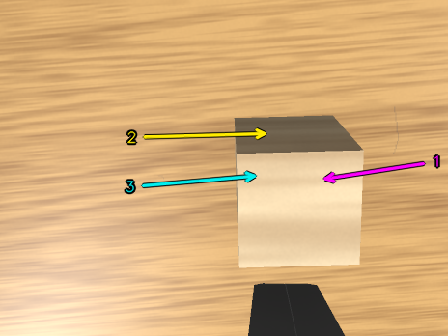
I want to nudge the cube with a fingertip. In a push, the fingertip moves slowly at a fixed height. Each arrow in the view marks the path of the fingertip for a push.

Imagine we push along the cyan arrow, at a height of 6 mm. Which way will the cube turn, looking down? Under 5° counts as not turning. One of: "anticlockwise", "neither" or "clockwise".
neither
